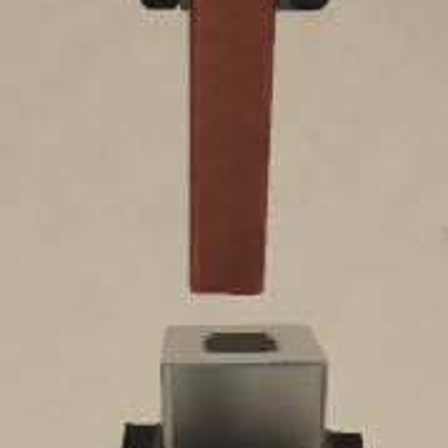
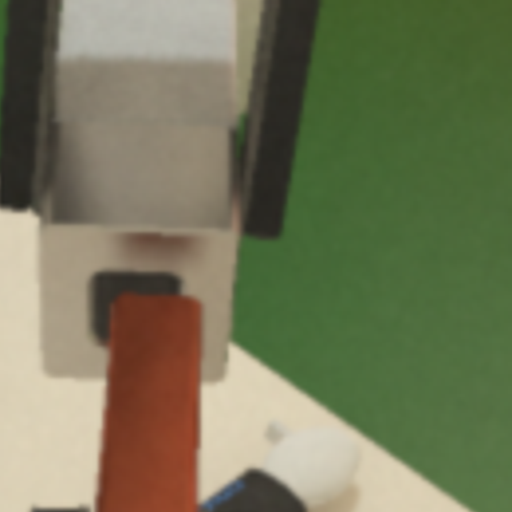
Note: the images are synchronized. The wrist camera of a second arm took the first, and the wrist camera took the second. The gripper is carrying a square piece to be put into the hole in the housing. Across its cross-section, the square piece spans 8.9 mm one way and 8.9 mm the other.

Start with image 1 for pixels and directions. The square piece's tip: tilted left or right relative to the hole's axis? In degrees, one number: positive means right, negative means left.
-1.2

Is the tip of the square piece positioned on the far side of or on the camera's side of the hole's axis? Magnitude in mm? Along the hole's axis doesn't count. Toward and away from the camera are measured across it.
4.4 mm to the camera's side

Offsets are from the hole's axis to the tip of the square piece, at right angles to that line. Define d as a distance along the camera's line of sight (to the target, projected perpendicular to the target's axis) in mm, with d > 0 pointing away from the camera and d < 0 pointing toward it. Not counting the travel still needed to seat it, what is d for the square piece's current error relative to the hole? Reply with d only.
-4.4

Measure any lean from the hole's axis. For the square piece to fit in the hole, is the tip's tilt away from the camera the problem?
Yes

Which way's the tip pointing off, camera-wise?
Away from the camera.

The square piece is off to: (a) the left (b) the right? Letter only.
a

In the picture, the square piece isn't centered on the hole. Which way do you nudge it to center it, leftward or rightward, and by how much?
Rightward, 2.0 mm

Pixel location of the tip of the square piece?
(225, 285)

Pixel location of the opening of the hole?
(241, 342)

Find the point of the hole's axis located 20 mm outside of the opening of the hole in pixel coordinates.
(242, 178)

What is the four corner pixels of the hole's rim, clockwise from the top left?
(204, 333), (273, 333), (280, 351), (205, 351)

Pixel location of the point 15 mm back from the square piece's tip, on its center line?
(228, 153)

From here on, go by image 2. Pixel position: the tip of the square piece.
(156, 331)

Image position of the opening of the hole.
(135, 311)

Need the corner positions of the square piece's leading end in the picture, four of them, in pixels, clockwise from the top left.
(113, 292), (203, 295), (198, 368), (112, 365)

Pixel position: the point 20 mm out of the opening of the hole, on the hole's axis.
(129, 446)

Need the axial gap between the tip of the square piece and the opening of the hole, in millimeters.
8.1

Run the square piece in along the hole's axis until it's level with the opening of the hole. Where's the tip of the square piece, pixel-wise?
(158, 278)

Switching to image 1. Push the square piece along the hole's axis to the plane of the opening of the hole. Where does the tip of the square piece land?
(225, 350)

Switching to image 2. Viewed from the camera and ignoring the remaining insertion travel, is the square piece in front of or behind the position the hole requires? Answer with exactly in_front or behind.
in_front
